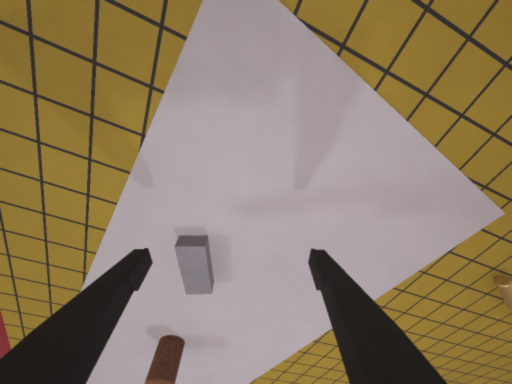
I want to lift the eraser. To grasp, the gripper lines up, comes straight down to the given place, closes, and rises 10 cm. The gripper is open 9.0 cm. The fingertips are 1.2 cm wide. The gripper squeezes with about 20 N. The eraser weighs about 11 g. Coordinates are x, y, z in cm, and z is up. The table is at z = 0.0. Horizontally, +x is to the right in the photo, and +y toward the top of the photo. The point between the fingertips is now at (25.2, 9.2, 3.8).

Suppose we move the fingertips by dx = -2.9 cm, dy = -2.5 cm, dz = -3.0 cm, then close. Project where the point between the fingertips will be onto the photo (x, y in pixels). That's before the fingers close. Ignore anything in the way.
(197, 249)

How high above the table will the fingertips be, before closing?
0.8 cm

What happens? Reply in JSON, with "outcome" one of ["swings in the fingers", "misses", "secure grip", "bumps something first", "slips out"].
{"outcome": "secure grip"}
